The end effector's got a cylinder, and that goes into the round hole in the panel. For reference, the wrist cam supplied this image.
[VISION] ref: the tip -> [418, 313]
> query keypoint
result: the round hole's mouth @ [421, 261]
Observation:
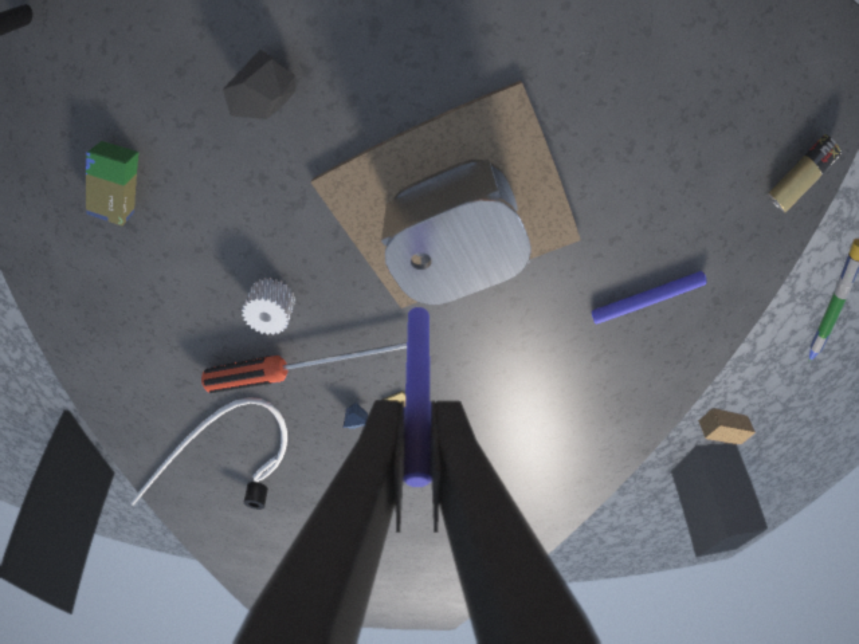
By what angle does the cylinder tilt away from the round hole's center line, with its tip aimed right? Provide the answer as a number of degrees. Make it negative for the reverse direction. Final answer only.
0.0

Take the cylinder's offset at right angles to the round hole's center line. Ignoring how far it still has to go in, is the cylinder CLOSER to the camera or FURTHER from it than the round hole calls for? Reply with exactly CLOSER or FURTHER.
FURTHER

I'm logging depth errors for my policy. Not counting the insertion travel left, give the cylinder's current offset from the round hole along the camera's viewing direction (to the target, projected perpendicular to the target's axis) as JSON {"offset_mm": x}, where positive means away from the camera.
{"offset_mm": 13.8}

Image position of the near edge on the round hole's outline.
[421, 252]

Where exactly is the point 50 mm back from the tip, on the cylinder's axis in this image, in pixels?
[417, 419]

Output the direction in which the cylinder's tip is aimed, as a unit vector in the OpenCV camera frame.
[-0.01, -0.69, 0.73]

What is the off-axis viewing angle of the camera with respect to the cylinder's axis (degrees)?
42.4°

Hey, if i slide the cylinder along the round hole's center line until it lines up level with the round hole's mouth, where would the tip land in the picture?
[418, 288]

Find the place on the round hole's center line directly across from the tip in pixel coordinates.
[420, 286]
